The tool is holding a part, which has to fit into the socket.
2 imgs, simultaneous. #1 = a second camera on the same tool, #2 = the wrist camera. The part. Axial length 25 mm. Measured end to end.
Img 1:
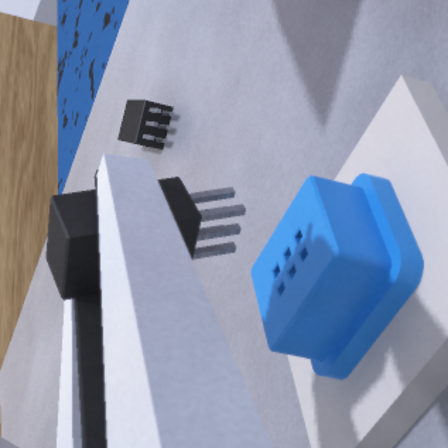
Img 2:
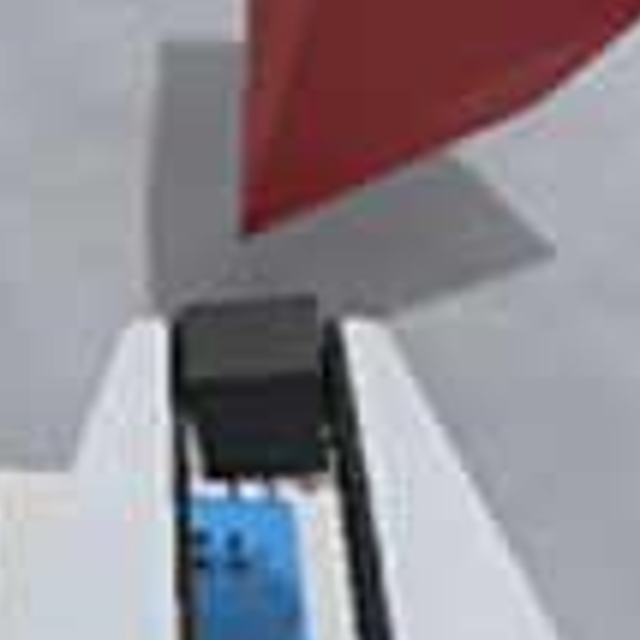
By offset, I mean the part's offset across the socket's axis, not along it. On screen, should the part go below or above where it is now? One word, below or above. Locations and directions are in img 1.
below

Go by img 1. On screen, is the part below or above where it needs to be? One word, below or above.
above

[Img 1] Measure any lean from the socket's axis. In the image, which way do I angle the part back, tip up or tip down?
Tip down

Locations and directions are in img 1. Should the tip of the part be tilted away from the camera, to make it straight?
No

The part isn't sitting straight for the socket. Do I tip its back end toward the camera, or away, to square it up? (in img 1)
Away

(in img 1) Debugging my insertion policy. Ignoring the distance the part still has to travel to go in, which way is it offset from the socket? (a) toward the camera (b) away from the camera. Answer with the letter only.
a

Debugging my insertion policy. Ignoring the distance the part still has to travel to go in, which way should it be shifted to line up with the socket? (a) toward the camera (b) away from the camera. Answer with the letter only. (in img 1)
b
